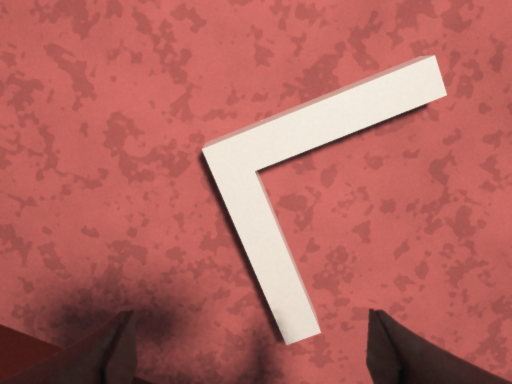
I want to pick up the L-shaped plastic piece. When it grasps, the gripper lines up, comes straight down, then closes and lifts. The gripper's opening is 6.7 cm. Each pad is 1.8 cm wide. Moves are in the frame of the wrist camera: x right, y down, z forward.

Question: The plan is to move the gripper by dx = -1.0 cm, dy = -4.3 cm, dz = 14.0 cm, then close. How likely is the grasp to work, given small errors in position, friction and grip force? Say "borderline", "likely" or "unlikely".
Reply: likely

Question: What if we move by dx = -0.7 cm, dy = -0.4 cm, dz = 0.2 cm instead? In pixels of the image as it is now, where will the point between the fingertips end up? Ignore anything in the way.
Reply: [228, 321]

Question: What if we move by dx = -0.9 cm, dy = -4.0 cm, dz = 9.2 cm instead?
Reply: [235, 197]

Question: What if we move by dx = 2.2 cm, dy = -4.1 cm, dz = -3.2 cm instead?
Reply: [347, 195]

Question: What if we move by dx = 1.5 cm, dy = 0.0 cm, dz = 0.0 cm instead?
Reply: [303, 337]

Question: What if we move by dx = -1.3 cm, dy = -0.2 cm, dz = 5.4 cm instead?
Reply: [219, 292]

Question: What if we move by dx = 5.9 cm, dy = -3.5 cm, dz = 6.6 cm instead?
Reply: [393, 208]

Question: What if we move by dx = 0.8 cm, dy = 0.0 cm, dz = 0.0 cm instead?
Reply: [278, 337]

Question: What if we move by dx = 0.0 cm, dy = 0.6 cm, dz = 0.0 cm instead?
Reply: [251, 357]
